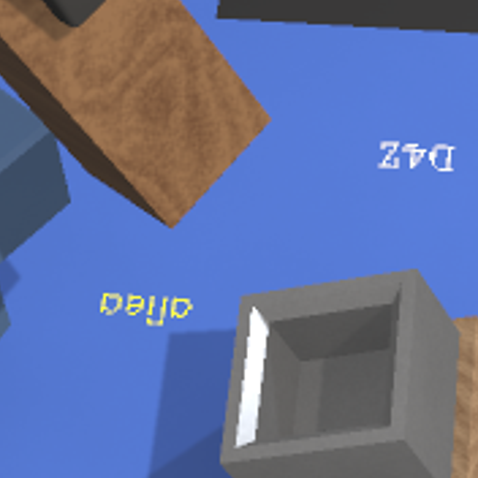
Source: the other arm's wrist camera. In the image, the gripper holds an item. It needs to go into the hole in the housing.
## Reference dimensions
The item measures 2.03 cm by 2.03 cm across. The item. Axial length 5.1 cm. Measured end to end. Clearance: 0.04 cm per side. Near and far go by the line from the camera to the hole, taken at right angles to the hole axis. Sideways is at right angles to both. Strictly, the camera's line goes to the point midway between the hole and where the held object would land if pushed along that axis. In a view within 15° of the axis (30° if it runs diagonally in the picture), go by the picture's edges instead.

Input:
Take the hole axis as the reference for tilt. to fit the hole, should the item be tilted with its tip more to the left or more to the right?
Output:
left
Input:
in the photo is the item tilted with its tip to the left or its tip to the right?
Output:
right
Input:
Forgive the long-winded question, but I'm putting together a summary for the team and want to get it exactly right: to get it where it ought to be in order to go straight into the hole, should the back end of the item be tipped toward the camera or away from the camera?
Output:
Toward
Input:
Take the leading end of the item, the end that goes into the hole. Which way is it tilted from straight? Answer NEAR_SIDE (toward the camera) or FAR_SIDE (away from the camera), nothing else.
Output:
NEAR_SIDE
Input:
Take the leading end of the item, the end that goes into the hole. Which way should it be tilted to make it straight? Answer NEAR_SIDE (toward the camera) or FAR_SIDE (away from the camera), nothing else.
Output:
FAR_SIDE
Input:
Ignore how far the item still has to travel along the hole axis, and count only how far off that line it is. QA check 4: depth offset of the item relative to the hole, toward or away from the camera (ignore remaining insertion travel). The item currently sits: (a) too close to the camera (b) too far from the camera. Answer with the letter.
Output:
b
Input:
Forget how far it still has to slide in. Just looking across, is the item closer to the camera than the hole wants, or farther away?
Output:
farther away
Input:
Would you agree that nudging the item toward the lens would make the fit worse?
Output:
No
